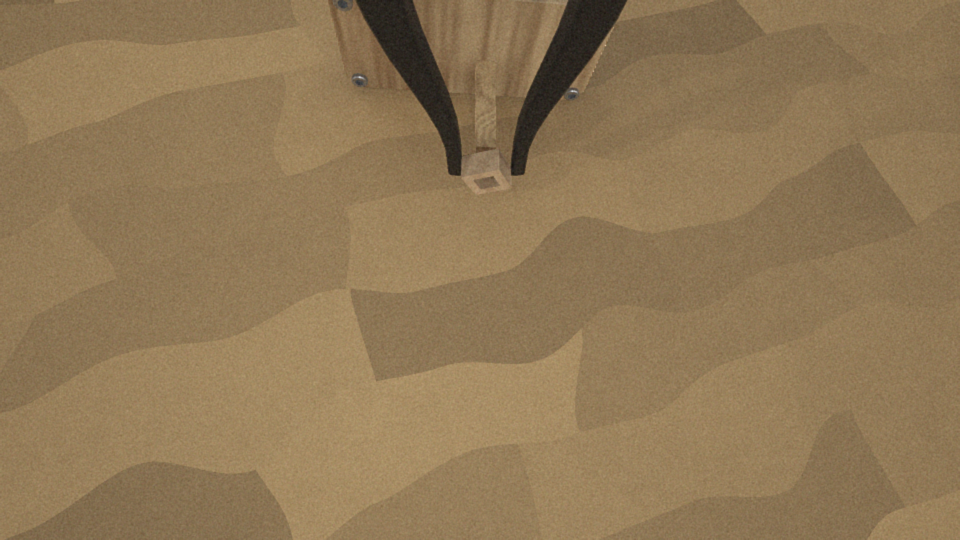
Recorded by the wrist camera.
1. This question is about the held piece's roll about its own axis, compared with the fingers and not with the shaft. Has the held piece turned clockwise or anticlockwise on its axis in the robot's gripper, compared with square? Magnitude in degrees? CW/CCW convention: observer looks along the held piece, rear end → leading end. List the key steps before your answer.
Across its leading end, its midline runs from (468, 165) to (505, 157)
Square in the fingers, that would run from (467, 161) to (506, 161)
So it's rolled about 22° anticlockwise
So: 22° anticlockwise
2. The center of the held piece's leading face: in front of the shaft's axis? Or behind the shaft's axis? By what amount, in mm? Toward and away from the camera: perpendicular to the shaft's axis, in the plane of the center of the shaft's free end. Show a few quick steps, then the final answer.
Leading end at (486, 161), shaft at (485, 152)
Gap along the axis ≈ 6.0 mm
Pushed straight on, it lands at (486, 147)
Its miss has a component of 5.1 px toward the viewer
Scale that way ≈ 1.48 px/mm
Offset = 5.1 / 1.48 = 3.4 mm
So: 3.4 mm in front
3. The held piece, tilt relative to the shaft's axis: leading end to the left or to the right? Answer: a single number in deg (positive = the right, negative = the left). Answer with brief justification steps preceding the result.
Leading end at (486, 161)
10 mm back along its center line: (486, 186)
If it were straight, that would be at (486, 186)
The difference has a component of 0.0 px to the left
At about 2.8 px/mm, that's 0.0 / 2.8 = 0.0 mm
Its rear end leans asin(0.0 / 10) = 0° that way
So: 0
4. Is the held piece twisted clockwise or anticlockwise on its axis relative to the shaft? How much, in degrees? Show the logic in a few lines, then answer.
Across its leading end, its midline runs from (468, 165) to (505, 157)
Matched to the shaft, that would run from (467, 160) to (506, 162)
So it's rolled about 27° anticlockwise
So: 27° anticlockwise
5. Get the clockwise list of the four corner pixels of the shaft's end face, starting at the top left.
(476, 146), (496, 147), (493, 158), (474, 157)
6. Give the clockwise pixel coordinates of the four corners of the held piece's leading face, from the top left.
(460, 155), (498, 147), (511, 167), (475, 174)
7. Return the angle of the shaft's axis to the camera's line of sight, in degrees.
58
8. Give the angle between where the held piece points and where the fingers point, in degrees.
90
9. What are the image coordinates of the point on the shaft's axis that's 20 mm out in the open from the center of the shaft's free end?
(485, 200)
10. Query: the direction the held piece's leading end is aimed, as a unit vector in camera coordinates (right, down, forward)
[0.00, -0.95, 0.30]
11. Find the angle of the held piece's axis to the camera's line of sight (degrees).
59
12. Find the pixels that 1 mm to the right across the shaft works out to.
2.7
